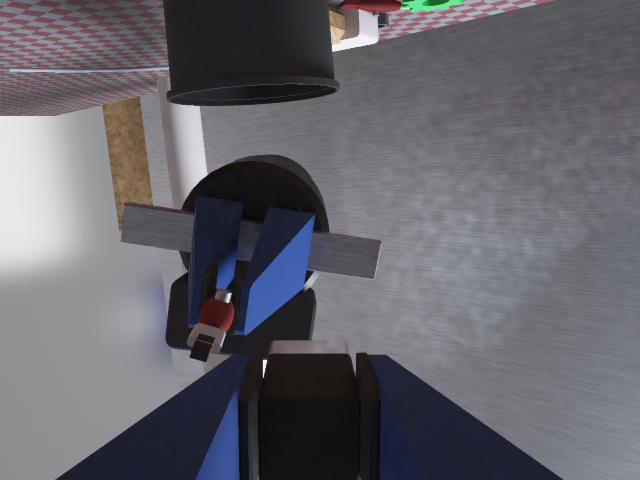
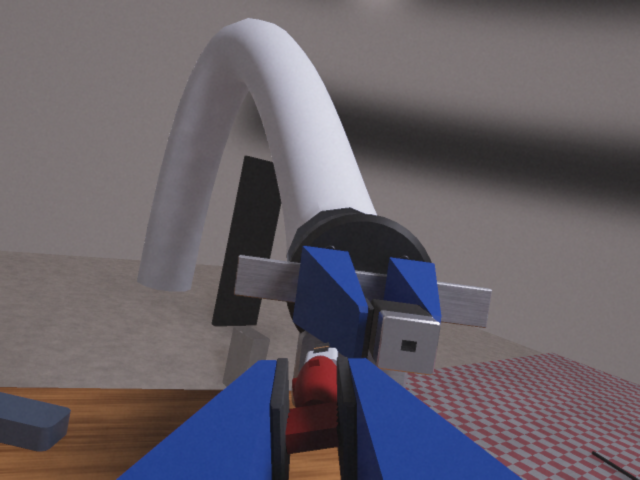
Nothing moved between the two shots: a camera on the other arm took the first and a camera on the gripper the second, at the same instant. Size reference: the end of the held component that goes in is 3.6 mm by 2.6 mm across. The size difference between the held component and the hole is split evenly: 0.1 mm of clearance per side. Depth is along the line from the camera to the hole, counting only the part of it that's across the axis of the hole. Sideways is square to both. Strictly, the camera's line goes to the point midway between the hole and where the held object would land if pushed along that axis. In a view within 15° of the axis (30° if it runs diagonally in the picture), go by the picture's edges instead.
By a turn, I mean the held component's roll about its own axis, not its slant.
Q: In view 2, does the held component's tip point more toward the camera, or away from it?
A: away

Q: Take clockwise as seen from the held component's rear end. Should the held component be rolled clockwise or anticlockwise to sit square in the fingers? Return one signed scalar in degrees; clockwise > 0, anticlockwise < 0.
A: +8

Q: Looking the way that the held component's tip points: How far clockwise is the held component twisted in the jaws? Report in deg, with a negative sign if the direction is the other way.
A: -8

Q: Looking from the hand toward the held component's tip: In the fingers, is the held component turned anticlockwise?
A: yes
